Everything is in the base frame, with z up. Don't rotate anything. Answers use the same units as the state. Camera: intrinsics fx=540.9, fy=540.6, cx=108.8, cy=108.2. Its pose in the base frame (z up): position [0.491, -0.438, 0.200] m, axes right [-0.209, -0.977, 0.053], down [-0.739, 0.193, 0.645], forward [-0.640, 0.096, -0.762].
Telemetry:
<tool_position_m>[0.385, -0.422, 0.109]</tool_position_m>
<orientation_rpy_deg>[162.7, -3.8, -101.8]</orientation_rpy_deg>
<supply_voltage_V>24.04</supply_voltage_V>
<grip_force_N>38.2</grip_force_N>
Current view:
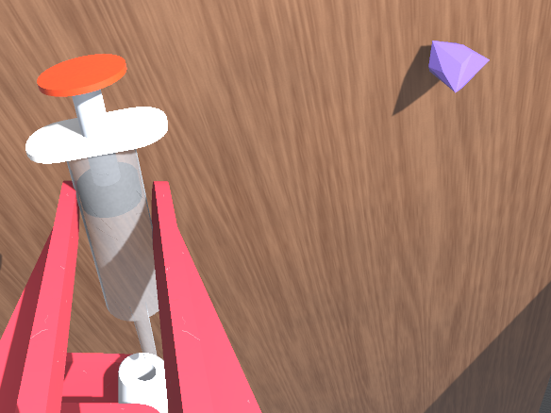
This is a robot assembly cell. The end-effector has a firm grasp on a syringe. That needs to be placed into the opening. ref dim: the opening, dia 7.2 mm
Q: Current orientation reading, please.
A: [162.7, -3.8, -101.8]

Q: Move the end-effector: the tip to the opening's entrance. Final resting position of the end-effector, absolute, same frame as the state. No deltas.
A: [0.378, -0.419, 0.109]
